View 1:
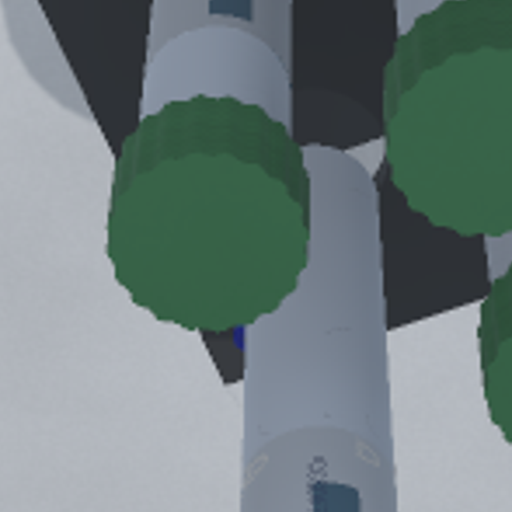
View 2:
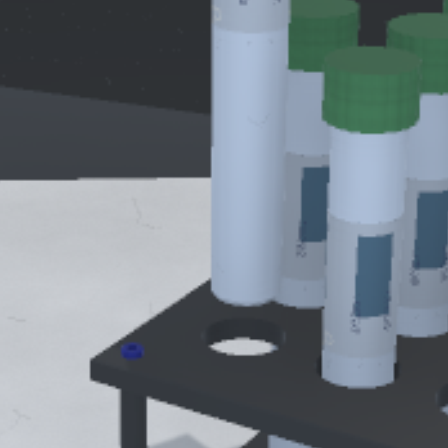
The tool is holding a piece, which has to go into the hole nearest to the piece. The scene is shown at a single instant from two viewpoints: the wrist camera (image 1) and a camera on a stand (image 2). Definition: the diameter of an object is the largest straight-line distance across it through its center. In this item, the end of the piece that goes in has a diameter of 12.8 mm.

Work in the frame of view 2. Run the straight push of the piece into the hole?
Yes. It's lined up and straight, so slide it straight in.
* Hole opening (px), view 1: (312, 158)
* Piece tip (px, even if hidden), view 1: (313, 198)
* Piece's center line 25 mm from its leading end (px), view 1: (315, 331)
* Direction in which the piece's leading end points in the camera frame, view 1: [0.01, -0.62, 0.78]
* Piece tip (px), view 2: (245, 292)
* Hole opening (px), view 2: (244, 336)
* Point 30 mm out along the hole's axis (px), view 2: (246, 183)
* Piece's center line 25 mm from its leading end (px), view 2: (248, 162)
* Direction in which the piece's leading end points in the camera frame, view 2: [0.00, 0.89, 0.45]
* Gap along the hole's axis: 8.9 mm
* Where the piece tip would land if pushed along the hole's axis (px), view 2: (245, 335)
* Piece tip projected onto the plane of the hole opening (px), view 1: (312, 156)
